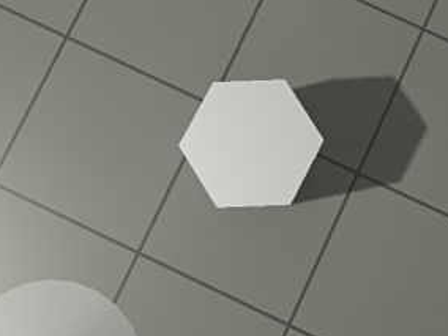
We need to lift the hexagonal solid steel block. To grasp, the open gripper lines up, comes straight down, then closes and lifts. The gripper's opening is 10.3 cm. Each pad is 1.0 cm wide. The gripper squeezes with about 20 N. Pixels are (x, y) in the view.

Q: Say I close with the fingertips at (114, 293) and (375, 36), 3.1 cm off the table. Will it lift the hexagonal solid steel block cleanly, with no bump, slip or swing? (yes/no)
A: yes
